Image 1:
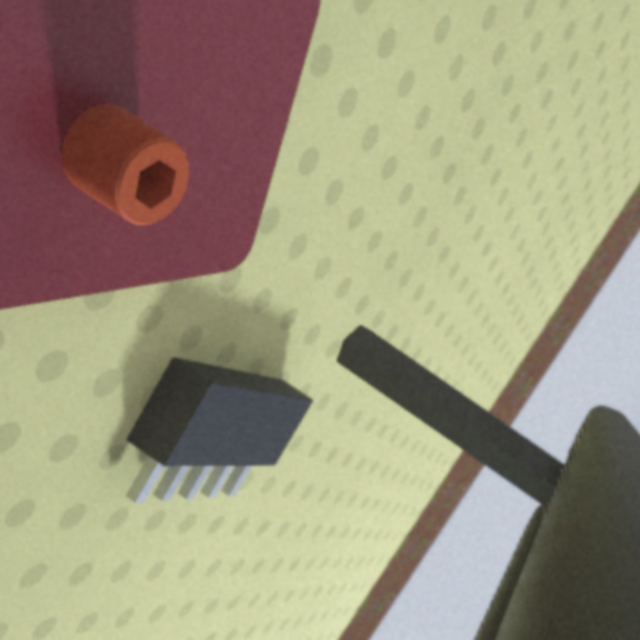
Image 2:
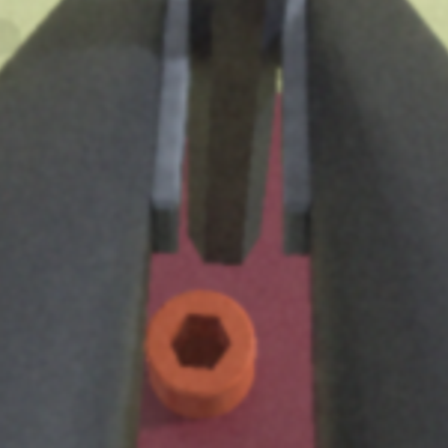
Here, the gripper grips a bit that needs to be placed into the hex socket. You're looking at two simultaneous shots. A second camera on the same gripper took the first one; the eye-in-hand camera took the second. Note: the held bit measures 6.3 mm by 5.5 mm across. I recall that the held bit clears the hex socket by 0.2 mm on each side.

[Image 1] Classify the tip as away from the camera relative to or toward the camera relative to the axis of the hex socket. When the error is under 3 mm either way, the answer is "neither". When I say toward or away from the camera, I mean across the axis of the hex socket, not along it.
neither

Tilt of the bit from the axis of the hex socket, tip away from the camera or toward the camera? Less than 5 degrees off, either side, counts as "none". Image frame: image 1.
none

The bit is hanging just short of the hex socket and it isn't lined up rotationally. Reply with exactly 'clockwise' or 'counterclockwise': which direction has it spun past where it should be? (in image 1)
counterclockwise

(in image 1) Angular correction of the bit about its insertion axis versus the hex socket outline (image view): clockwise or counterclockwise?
clockwise

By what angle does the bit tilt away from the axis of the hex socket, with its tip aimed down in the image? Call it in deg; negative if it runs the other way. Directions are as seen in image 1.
-1

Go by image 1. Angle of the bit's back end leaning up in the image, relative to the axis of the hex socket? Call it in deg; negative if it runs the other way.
-1
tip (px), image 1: (351, 344)
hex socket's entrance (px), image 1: (155, 184)
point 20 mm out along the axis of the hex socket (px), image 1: (284, 267)
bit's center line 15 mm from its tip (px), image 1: (450, 413)
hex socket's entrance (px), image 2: (199, 341)
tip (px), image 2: (223, 236)
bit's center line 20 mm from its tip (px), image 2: (230, 129)
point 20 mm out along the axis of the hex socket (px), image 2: (194, 271)
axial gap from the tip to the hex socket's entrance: 32.3 mm
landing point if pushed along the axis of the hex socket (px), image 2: (227, 356)
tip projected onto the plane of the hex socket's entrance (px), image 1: (142, 207)
